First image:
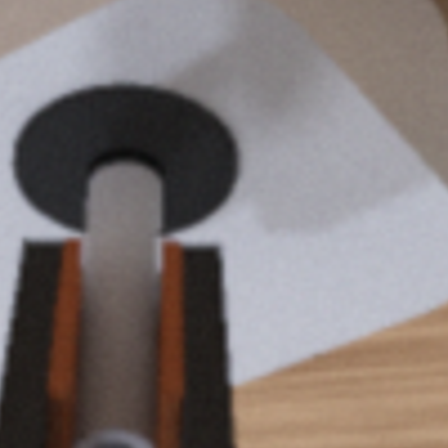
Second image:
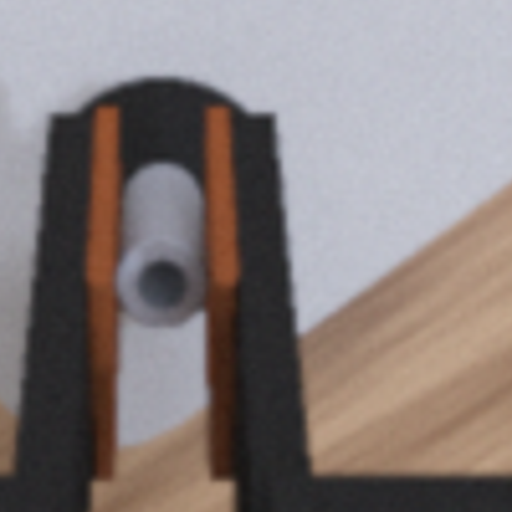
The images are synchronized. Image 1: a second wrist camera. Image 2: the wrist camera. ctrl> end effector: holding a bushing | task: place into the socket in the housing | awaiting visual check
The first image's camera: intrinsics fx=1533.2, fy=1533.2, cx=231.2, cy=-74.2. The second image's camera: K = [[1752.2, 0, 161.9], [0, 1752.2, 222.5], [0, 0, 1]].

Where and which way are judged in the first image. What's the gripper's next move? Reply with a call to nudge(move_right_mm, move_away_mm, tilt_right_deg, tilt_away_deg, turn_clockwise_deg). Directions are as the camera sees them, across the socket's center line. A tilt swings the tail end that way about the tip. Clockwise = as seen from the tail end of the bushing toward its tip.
nudge(0.0, -0.2, 0, 0, 0)
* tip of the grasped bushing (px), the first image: [125, 186]
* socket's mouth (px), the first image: [125, 173]
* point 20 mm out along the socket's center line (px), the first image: [118, 361]
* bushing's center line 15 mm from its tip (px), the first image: [119, 325]
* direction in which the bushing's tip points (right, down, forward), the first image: [-0.02, -0.66, 0.75]
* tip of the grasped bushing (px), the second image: [162, 202]
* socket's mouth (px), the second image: [162, 201]
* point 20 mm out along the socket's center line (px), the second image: [161, 258]
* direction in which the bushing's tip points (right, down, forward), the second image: [0.00, -0.23, 0.97]
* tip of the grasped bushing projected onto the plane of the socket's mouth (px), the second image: [162, 198]
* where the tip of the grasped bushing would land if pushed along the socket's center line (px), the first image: [125, 175]
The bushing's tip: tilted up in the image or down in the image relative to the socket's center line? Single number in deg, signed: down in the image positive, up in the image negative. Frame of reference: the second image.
0.0
